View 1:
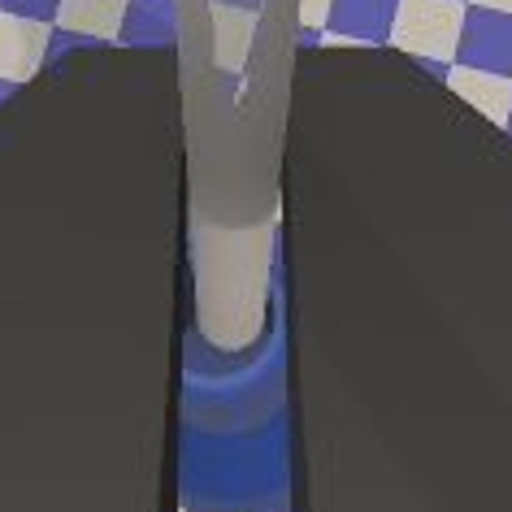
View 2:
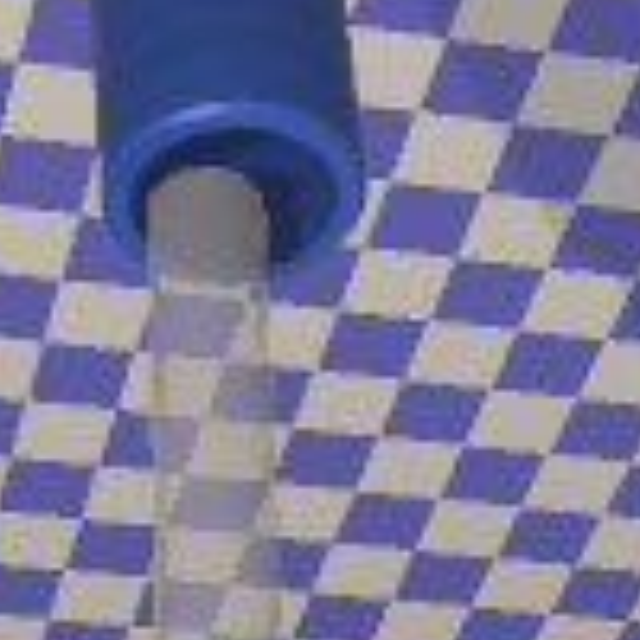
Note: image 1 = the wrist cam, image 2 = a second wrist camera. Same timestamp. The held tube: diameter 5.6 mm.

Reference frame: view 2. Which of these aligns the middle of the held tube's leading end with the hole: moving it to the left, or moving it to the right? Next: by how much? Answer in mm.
1 mm right
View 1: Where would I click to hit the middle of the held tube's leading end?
[230, 315]
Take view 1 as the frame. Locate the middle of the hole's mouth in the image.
[214, 314]
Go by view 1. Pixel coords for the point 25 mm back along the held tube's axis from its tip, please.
[231, 262]
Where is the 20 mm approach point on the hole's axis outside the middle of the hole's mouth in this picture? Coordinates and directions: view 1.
[203, 272]
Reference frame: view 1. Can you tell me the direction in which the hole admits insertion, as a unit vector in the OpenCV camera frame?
[0.03, 0.36, 0.93]
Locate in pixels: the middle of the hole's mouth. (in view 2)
[234, 202]
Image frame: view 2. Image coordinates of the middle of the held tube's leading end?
[206, 207]
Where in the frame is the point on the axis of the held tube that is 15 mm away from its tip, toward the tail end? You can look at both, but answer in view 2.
[213, 447]
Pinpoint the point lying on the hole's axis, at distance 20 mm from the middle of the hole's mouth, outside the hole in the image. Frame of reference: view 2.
[262, 527]
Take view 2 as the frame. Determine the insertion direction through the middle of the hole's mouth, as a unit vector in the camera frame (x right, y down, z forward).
[-0.05, -0.81, 0.59]
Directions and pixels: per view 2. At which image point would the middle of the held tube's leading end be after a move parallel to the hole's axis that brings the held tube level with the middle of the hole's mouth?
[205, 202]
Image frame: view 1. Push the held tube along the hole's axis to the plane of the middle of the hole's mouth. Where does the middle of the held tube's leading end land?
[230, 316]
